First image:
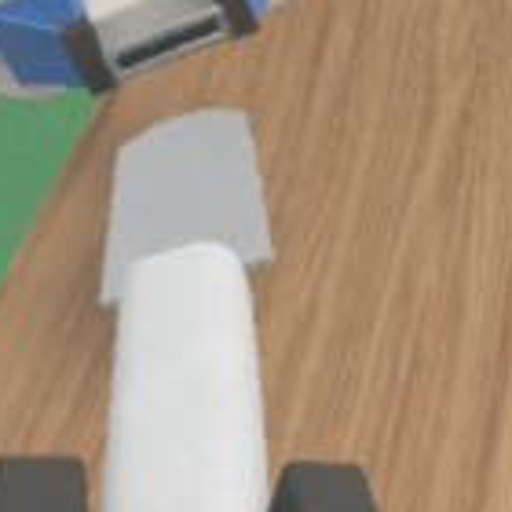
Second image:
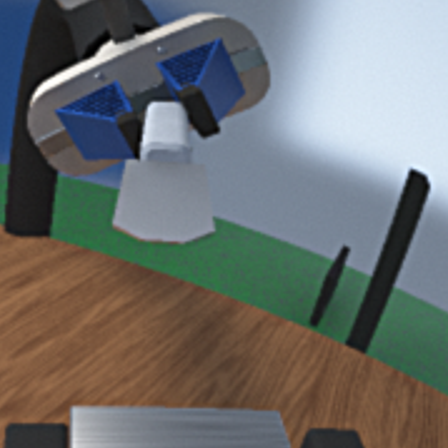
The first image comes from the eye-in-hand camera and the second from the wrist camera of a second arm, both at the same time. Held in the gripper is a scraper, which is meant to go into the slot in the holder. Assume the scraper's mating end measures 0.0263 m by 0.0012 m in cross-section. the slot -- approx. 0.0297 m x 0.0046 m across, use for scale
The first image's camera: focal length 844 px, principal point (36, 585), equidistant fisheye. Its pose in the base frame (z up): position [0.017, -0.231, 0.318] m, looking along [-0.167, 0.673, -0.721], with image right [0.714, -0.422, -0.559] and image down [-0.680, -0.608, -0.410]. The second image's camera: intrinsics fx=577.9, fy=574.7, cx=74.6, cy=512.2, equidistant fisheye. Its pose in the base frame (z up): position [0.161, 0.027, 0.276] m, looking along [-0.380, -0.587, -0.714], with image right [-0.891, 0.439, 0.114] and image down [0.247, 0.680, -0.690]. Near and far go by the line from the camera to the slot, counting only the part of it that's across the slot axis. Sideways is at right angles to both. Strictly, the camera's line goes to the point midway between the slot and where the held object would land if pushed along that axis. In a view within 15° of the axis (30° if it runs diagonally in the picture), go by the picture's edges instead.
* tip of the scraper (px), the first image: (181, 117)
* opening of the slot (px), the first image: (168, 45)
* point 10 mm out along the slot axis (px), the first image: (173, 54)
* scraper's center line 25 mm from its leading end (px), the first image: (183, 169)
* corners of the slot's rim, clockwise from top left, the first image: (114, 59), (215, 17), (222, 32), (121, 73)
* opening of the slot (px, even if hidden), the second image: (174, 427)
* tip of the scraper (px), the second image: (163, 241)
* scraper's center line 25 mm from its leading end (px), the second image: (164, 204)
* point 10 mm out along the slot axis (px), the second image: (167, 388)
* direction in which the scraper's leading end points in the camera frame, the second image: [-0.14, 0.80, -0.58]
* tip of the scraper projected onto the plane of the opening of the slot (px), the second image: (207, 412)
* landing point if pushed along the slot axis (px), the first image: (145, 40)
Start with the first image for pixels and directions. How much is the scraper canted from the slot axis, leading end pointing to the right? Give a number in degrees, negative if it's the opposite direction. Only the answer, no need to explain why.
8
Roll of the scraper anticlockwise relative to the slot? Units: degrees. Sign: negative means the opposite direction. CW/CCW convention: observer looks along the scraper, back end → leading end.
-2
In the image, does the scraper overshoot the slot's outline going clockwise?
Yes.
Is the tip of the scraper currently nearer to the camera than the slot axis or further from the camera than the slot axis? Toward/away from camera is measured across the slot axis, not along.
nearer
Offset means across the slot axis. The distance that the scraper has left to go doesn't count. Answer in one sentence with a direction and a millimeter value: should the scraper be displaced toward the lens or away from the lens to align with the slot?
It should be displaced 3.7 mm away from the lens.
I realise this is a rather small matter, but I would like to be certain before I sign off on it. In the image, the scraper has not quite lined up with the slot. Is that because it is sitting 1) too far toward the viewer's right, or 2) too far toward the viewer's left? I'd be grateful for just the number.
2
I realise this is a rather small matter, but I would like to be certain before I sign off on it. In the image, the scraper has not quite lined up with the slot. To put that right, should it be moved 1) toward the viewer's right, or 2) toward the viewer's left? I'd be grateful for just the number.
1
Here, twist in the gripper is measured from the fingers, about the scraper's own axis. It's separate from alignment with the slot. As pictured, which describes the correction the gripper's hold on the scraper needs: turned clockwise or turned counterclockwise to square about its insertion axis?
It needs to be turned clockwise.
